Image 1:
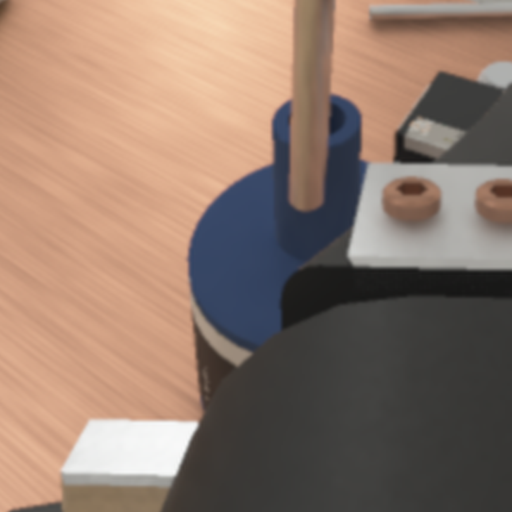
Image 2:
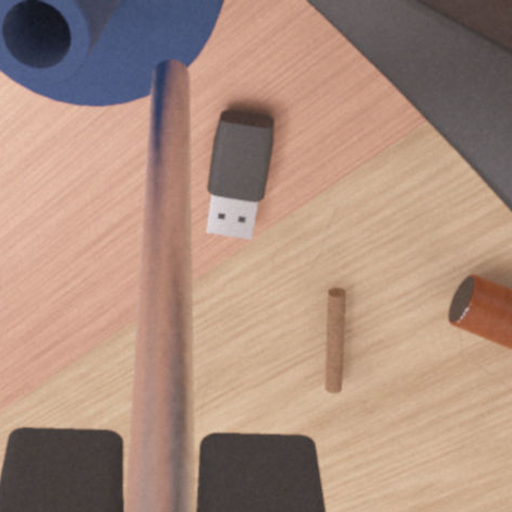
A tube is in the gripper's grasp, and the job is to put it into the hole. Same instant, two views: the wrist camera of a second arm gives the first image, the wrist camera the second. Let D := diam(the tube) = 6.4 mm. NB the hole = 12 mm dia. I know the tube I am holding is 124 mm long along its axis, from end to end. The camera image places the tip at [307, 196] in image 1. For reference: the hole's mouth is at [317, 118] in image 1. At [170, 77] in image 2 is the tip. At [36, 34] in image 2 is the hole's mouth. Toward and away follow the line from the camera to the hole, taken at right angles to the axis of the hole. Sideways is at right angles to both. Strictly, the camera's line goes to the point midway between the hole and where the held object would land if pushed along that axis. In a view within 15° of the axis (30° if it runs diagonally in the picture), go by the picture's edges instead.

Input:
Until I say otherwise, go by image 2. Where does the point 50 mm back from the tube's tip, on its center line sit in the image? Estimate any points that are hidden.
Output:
[167, 225]

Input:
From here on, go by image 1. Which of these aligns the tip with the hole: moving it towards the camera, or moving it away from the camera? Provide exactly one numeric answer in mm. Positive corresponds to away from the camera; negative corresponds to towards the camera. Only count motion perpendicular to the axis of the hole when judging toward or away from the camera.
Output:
24

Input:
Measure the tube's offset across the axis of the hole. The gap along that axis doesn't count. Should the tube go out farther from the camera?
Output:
Yes

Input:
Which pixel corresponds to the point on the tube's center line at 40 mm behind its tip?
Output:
[313, 29]

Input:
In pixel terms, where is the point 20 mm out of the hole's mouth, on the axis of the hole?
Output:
[317, 38]

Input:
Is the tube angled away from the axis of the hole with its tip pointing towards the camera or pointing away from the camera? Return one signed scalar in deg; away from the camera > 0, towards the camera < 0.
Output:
7.8

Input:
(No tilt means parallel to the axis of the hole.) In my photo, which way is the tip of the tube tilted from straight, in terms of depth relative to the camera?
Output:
Away from the camera

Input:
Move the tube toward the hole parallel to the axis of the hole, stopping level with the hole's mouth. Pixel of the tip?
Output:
[307, 202]

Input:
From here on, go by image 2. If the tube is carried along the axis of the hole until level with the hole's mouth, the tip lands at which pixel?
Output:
[172, 74]

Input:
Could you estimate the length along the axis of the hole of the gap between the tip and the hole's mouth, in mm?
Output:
2 mm

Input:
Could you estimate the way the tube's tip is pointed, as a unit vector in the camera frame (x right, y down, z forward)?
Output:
[0.02, -0.57, 0.82]

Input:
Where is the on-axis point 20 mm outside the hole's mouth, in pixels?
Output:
[4, 81]

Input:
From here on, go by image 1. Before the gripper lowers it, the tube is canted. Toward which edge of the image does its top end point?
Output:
Right

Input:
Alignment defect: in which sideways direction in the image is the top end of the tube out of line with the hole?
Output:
Right

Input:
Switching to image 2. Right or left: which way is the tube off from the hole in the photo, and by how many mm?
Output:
Right, 23 mm

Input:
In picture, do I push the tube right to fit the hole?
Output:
No
